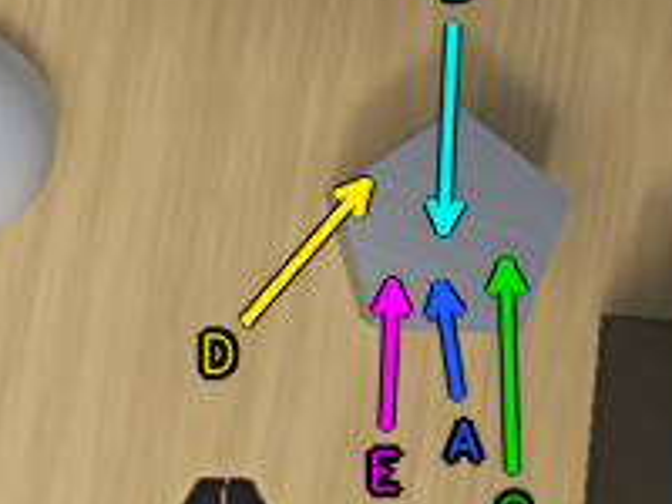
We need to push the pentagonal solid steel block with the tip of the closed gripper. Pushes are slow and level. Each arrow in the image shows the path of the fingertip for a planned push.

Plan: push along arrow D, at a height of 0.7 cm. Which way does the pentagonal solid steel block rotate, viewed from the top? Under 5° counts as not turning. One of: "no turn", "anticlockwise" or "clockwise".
clockwise
